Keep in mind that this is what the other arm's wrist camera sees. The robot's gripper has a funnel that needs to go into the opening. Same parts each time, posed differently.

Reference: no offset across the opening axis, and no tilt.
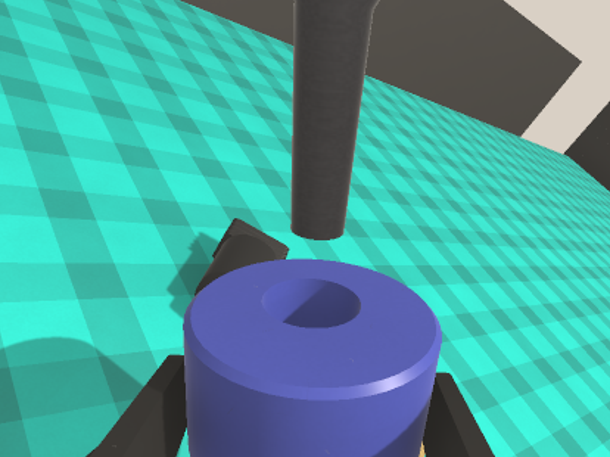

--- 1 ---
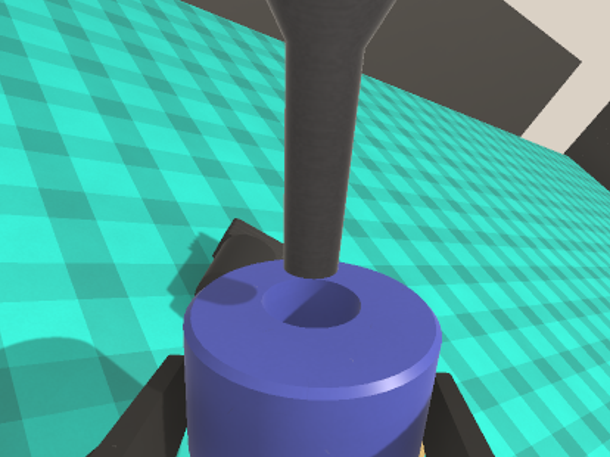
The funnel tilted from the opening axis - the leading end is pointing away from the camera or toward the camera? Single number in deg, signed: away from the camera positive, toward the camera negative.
-3

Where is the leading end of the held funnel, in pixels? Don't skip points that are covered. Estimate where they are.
(310, 267)

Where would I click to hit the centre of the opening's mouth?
(312, 301)

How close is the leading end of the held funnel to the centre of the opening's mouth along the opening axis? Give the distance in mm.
8.9 mm

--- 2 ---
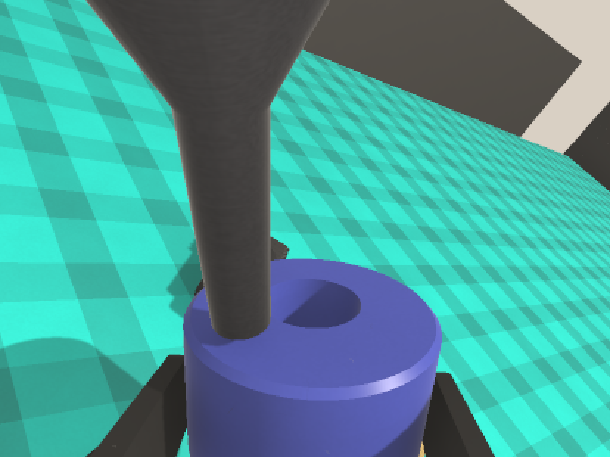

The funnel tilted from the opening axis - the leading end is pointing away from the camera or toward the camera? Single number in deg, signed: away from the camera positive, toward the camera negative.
12

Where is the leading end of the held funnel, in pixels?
(241, 319)

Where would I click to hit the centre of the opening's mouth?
(312, 301)

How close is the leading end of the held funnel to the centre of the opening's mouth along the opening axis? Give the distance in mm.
3.2 mm

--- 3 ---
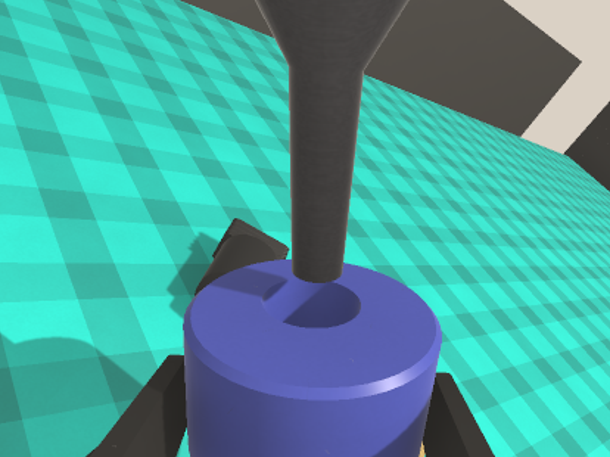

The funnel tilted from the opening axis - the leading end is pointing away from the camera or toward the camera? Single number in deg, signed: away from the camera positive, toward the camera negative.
2

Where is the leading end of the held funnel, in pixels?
(317, 270)

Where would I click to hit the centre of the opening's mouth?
(312, 301)

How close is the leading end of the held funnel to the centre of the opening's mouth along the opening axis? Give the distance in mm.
5.6 mm

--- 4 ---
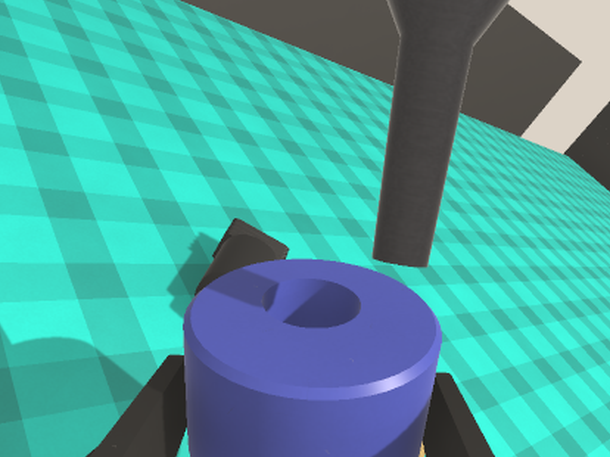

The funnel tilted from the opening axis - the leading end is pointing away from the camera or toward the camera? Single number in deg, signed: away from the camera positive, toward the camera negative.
-18

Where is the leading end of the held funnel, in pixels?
(399, 262)

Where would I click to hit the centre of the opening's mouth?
(312, 301)

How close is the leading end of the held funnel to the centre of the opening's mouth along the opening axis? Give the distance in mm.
12.6 mm

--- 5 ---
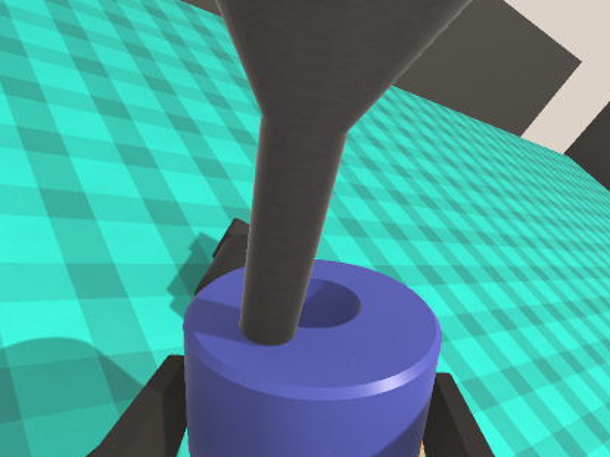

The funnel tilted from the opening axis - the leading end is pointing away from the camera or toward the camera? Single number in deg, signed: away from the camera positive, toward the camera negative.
7

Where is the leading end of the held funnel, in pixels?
(268, 326)

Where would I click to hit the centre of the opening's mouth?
(312, 301)

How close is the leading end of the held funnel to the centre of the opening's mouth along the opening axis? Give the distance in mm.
0.9 mm

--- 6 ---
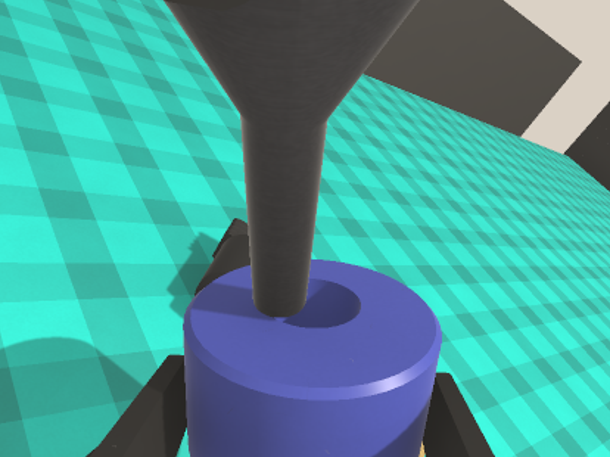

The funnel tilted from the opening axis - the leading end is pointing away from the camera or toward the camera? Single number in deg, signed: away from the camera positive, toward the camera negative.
16

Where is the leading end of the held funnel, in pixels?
(279, 298)

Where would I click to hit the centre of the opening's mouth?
(312, 301)

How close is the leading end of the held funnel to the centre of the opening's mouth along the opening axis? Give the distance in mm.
2.2 mm
